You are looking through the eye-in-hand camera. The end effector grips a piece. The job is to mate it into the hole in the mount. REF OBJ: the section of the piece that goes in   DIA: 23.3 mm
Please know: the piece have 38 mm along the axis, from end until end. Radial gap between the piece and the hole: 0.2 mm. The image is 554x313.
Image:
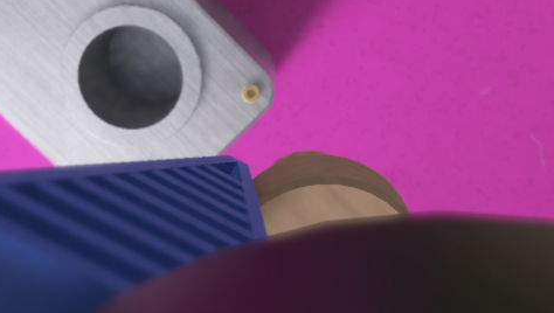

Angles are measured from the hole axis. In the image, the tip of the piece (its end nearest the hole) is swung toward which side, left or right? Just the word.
left
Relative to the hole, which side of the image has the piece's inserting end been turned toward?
Left
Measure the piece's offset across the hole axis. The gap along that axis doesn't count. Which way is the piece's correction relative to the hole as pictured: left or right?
Left
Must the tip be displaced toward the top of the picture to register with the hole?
yes
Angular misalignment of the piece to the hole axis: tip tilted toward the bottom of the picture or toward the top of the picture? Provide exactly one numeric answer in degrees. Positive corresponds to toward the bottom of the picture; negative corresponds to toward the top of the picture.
-1
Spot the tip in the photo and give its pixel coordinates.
x=307, y=200
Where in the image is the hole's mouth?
x=130, y=78
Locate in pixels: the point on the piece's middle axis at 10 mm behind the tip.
x=311, y=217
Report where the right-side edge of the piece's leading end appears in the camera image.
x=359, y=200
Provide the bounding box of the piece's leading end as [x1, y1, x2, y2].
[255, 150, 359, 249]
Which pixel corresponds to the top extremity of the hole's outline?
x=128, y=25
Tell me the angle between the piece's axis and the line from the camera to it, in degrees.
19
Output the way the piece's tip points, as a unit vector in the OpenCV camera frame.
[-0.02, -0.26, 0.97]
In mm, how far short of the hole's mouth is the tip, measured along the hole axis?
Can't tell exactly when looking along the axis: roughly 20 to 41 mm. A look from the side would settle it.
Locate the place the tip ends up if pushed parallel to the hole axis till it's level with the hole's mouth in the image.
x=302, y=162
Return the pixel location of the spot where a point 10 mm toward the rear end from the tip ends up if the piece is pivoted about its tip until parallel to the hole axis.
x=309, y=216
